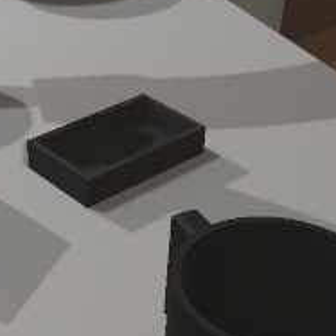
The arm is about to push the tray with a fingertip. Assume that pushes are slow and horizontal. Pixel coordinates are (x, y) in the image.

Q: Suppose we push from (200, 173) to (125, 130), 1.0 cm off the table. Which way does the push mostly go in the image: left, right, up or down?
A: left

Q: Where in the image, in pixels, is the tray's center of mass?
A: (117, 150)

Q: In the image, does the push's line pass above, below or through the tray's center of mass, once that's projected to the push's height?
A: Above it

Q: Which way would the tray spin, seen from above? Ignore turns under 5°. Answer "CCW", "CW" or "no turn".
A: CCW
